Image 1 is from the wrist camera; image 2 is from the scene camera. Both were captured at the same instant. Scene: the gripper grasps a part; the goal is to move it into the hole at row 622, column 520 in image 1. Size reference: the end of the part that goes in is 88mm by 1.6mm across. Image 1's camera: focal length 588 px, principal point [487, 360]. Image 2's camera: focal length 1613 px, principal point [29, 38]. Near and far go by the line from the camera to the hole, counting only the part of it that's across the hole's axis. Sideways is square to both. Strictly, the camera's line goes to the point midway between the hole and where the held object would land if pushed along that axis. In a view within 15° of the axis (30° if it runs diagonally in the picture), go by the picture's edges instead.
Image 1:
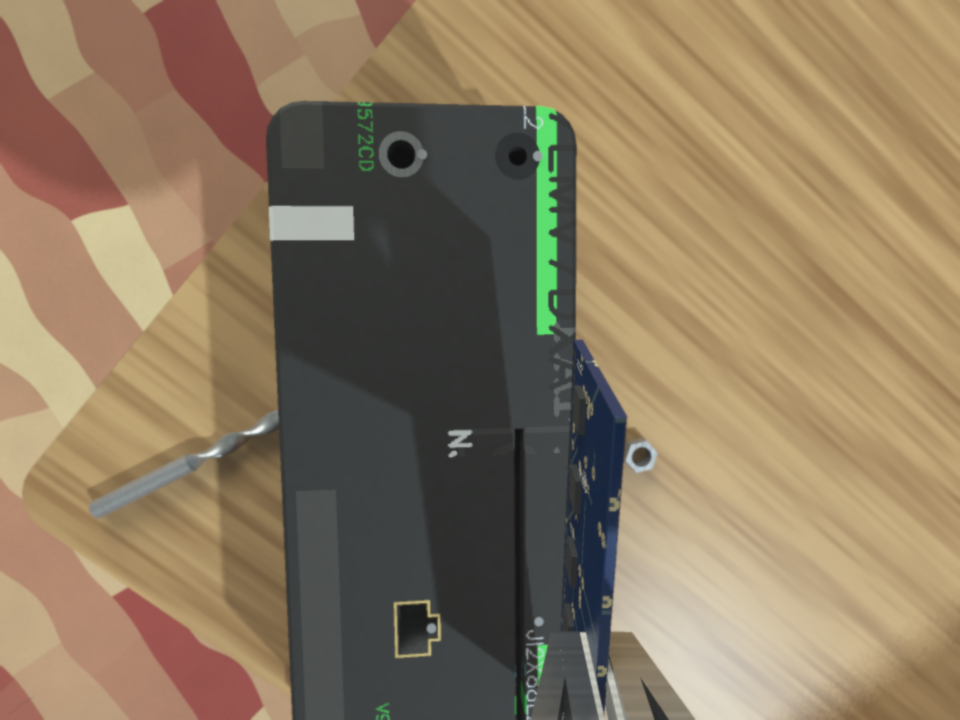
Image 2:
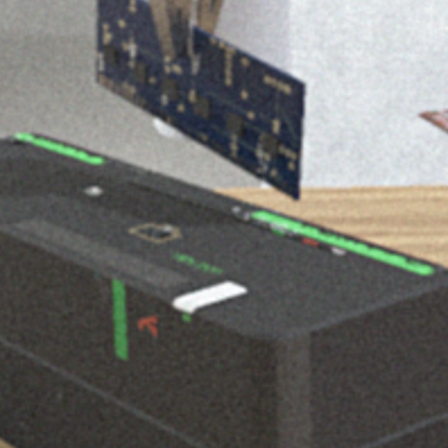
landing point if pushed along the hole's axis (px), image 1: [551, 525]
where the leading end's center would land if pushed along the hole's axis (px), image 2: [192, 191]
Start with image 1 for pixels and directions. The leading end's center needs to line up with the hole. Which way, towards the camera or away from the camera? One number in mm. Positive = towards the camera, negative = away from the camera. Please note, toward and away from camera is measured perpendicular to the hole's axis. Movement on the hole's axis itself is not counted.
-18.2
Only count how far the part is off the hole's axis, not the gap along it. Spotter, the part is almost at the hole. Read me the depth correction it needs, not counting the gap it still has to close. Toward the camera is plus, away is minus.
-18.2 mm
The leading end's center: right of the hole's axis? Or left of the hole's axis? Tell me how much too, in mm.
14.4 mm right
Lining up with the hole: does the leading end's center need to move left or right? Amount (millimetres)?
14.4 mm left
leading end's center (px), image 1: [567, 555]
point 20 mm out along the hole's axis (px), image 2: [222, 142]
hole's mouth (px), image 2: [224, 213]
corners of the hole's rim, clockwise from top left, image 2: [127, 182], [132, 180], [339, 250], [333, 252]
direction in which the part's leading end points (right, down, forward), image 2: [0.02, 0.91, 0.42]
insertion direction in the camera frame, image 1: [-0.10, -0.09, 0.99]
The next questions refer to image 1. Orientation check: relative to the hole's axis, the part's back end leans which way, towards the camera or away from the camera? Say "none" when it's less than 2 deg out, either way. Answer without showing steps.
away
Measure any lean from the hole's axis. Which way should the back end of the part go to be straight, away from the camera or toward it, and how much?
Toward the camera, 9.2 degrees.
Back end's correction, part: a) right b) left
a
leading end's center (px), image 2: [191, 137]
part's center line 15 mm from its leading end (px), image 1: [578, 608]
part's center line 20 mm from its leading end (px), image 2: [192, 74]
